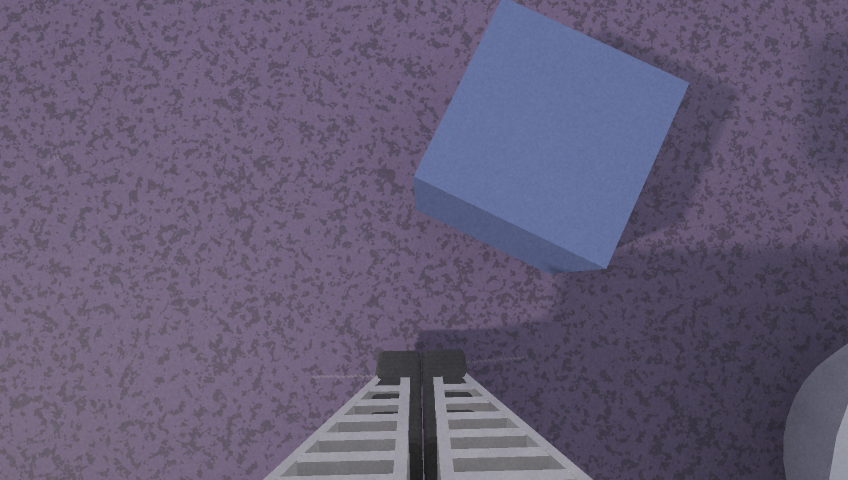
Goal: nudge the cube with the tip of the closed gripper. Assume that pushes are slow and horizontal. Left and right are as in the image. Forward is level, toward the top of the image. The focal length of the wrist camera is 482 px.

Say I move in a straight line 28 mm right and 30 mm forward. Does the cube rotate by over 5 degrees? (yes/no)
yes

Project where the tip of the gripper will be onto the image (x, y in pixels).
(555, 227)
